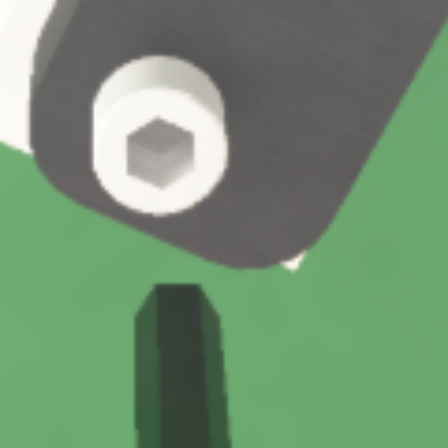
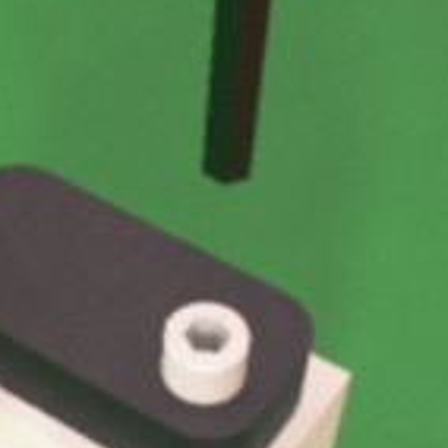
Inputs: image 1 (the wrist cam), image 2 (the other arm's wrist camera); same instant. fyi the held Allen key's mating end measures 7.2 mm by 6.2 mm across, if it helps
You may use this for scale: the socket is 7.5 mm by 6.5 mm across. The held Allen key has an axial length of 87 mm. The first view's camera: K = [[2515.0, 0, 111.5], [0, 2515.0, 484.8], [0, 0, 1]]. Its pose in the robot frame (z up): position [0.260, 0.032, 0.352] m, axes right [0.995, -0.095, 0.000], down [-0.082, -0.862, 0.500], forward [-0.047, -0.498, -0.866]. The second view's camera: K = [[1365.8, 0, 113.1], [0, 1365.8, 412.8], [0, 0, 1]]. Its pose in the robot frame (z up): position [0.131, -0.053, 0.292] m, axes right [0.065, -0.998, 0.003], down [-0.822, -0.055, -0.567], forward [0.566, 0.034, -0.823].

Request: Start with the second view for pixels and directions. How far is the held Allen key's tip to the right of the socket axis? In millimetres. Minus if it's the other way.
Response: 0.4
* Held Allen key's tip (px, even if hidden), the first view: (176, 315)
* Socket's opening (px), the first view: (160, 153)
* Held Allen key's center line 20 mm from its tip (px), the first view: (182, 432)
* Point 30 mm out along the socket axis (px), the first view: (165, 291)
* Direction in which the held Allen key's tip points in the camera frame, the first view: [0.00, -0.50, 0.87]
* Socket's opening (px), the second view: (207, 334)
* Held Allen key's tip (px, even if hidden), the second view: (226, 168)
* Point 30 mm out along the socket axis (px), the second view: (221, 193)
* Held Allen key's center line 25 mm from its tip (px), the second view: (242, 10)
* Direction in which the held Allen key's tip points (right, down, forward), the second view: [0.00, 0.57, 0.82]
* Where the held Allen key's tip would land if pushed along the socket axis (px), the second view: (210, 330)
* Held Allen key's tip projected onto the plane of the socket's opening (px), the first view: (168, 157)
